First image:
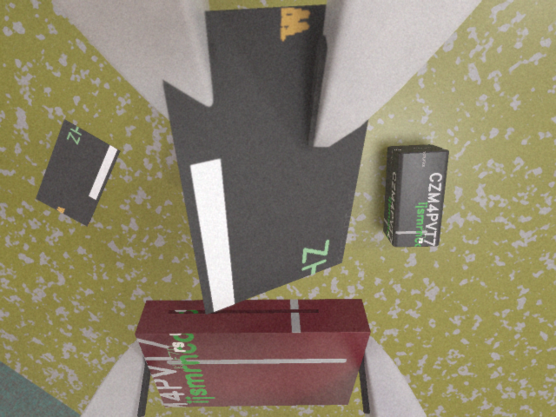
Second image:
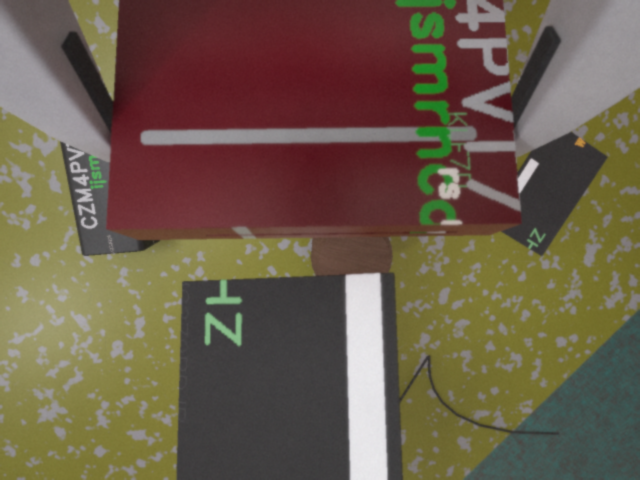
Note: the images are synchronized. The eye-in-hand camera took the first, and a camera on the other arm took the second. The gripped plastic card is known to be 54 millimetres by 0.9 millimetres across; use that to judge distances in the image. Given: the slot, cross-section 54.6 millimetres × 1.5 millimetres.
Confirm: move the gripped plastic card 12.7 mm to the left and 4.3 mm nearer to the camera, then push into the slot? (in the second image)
Not yet. That move goes the wrong way. Roll the gripped plastic card 25 degrees clockwise, as seen from its tail end. Shift the gripped plastic card 12.7 mm to the right and 4.3 mm nearer to the camera. Then slide it straight in.

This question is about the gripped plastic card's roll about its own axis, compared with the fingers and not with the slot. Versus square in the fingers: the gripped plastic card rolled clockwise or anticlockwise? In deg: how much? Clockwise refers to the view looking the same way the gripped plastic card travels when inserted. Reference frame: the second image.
anticlockwise, 25 degrees
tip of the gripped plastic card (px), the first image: x=278, y=286
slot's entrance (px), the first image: x=243, y=311
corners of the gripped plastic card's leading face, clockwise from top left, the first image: x=209, y=311, x=337, y=262, x=339, y=264, x=210, y=313
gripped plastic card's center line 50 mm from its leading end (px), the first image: x=282, y=162
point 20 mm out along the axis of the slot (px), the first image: x=240, y=273
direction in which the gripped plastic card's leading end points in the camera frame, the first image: [-0.01, 0.79, 0.61]
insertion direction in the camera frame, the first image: [-0.01, 0.79, 0.61]
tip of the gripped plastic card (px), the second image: x=275, y=277
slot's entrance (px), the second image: x=332, y=233
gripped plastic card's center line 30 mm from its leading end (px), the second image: x=275, y=417
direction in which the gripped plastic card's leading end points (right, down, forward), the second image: [-0.01, -0.99, 0.13]
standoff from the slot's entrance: 9.1 mm
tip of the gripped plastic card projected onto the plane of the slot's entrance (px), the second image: x=275, y=237
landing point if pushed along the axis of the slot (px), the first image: x=278, y=302
